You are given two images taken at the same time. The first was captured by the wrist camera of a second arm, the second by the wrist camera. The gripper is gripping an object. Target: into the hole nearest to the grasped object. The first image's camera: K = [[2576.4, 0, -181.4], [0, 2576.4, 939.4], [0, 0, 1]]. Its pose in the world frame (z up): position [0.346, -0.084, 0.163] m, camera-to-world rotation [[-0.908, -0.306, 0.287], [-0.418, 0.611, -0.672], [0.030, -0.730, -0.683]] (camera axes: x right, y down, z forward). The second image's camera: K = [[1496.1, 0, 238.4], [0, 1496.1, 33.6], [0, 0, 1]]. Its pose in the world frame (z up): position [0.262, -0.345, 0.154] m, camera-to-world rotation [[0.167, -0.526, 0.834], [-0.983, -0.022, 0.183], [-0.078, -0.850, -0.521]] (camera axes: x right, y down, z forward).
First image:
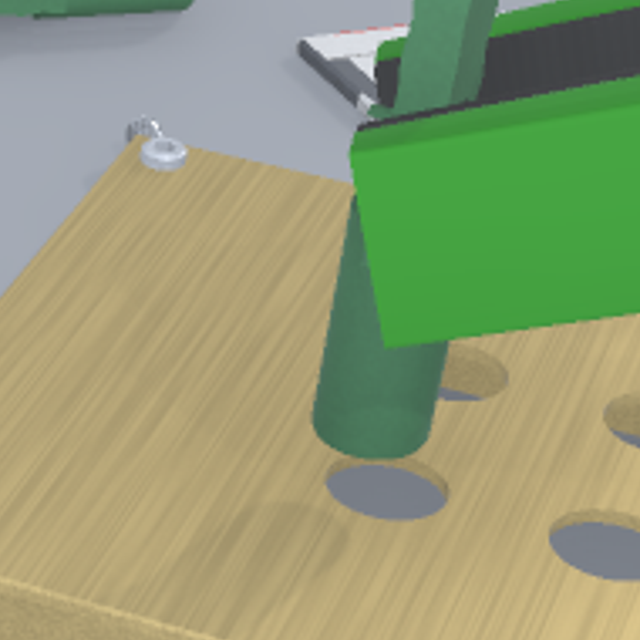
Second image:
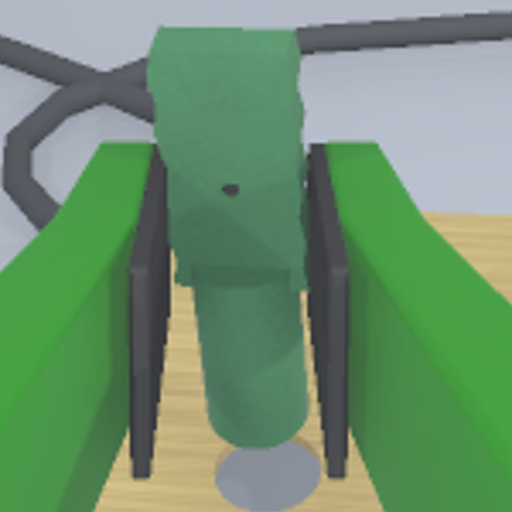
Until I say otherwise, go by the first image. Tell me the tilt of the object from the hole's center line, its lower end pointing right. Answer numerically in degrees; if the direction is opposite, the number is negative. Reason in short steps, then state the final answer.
Lower end at (369, 429)
30 mm back along its center line: (425, 152)
If it were straight, that would be at (425, 152)
The difference has a component of 0.0 px left
At about 10.84 px/mm, that's 0.0 / 10.84 = 0.0 mm
Its top leans asin(0.0 / 30) = 0° that way
Answer: 0

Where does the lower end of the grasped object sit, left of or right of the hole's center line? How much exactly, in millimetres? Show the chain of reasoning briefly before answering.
Lower end at (369, 429), hole at (387, 485)
Gap along the axis ≈ 6.5 mm
Pushed straight in, it lands at (358, 484)
Its miss has a component of 28.6 px left
Scale that way ≈ 9.82 px/mm
Offset = 28.6 / 9.82 = 2.9 mm
Answer: left, 2.9 mm

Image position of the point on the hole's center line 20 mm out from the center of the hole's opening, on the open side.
(424, 312)

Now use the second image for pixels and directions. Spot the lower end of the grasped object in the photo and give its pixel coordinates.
(258, 412)

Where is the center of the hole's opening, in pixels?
(267, 470)

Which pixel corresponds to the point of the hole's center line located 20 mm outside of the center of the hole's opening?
(255, 344)

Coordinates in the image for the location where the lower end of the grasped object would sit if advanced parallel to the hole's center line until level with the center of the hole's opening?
(262, 451)
